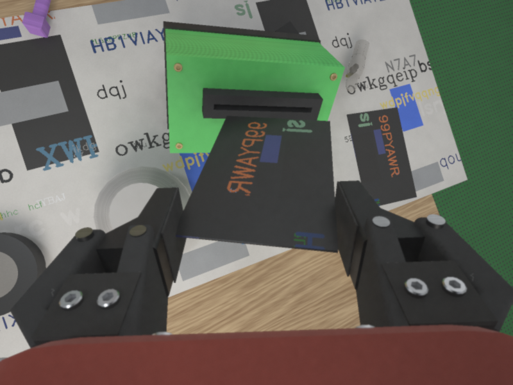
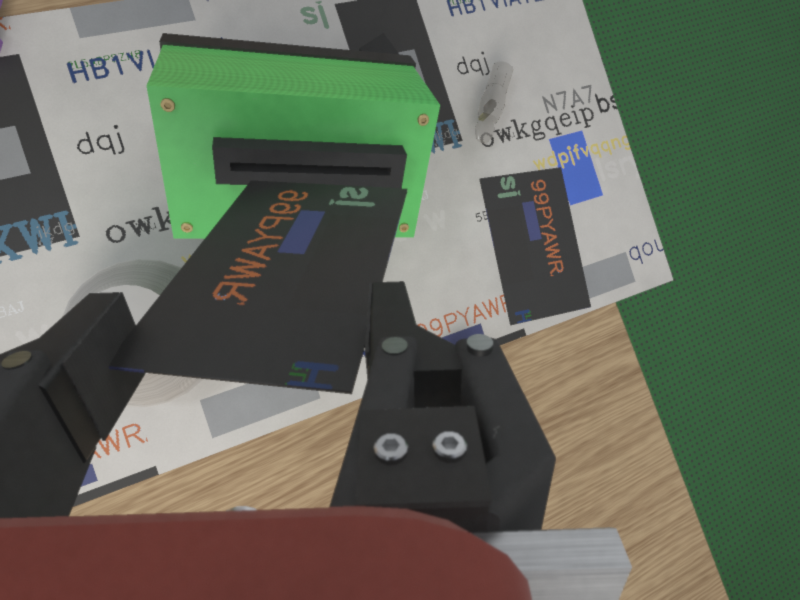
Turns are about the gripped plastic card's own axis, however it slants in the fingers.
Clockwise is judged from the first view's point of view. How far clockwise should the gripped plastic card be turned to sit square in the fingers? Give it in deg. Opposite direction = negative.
-0.9
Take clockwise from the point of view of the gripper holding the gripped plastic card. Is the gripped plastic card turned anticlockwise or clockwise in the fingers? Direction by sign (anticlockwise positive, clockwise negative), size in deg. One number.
-0.9
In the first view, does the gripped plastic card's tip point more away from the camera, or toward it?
Away
